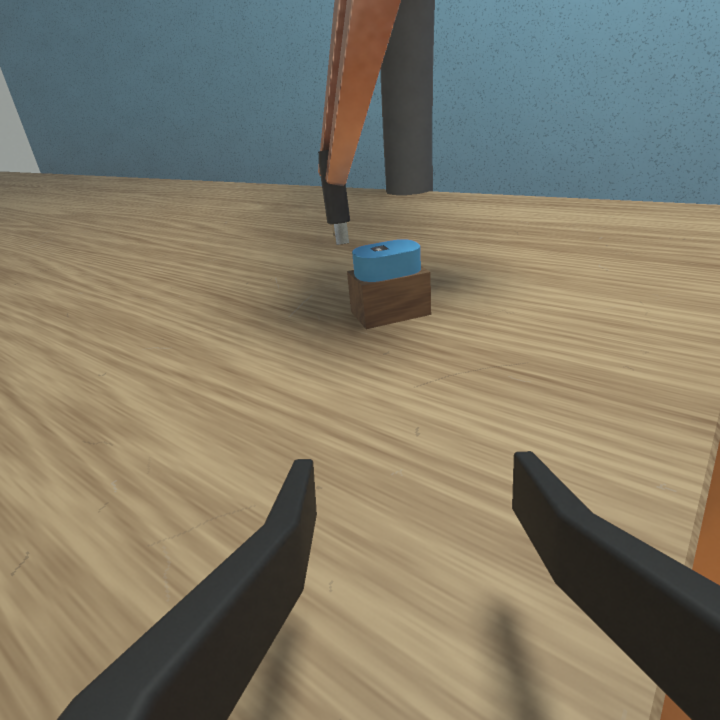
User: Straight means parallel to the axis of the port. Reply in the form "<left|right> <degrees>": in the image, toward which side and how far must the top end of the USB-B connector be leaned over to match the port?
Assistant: right 2
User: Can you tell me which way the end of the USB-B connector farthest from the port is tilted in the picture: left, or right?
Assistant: Left
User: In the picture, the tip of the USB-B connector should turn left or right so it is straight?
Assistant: left
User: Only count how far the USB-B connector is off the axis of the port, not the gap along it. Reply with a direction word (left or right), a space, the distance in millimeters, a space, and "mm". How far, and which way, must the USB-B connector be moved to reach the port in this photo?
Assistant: right 21.2 mm
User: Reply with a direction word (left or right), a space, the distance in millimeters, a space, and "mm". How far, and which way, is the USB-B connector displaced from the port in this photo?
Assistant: left 21.2 mm
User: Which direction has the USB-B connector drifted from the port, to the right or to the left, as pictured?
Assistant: It has drifted to the left.
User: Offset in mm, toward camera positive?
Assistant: -15.1 mm
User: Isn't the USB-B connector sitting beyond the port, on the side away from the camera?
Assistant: Yes
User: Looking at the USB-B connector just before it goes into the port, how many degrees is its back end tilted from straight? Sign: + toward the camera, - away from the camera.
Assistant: -7°
